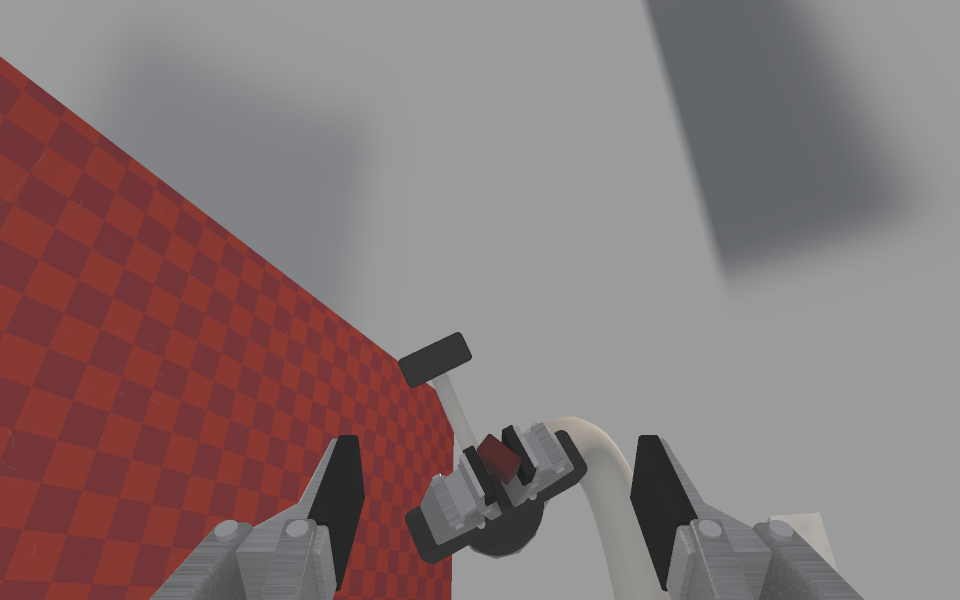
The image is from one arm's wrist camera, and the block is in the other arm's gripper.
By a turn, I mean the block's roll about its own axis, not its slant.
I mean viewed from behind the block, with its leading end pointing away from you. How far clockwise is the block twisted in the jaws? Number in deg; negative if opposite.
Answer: 24
